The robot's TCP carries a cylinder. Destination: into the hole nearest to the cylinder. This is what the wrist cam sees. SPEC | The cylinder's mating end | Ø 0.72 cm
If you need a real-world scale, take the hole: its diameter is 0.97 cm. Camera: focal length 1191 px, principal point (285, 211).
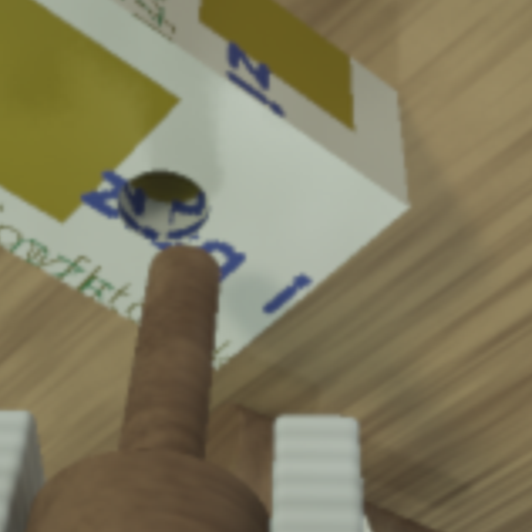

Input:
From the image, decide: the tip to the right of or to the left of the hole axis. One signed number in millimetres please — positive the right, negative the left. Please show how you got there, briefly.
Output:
Tip at (185, 266), hole at (163, 207)
Gap along the axis ≈ 7.9 mm
Pushed straight in, it lands at (191, 215)
Its miss has a component of 29.2 px to the right
Scale that way ≈ 9.66 px/mm
Offset = 29.2 / 9.66 = 3.0 mm
Final answer: 3.0
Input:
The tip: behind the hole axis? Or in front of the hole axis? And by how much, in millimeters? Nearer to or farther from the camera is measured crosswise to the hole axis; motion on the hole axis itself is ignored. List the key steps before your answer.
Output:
Tip at (185, 266), hole at (163, 207)
Gap along the axis ≈ 7.9 mm
Pushed straight in, it lands at (191, 215)
Its miss has a component of 4.5 px away from the viewer
Scale that way ≈ 7.38 px/mm
Offset = 4.5 / 7.38 = 0.6 mm
Final answer: 0.6 mm behind
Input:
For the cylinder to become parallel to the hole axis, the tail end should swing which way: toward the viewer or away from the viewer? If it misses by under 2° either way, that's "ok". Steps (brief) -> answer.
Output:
Tip at (185, 266)
30 mm back along its center line: (154, 505)
If it were straight, that would be at (157, 519)
The difference has a component of 13.8 px toward the viewer
At about 7.67 px/mm, that's 13.8 / 7.67 = 1.8 mm
Its tail end leans asin(1.8 / 30) = 3° that way, so its tip points away from the viewer
Final answer: Away
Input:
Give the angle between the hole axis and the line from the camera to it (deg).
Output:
40
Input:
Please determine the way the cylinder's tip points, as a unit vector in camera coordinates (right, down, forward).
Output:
[0.01, -0.59, 0.81]
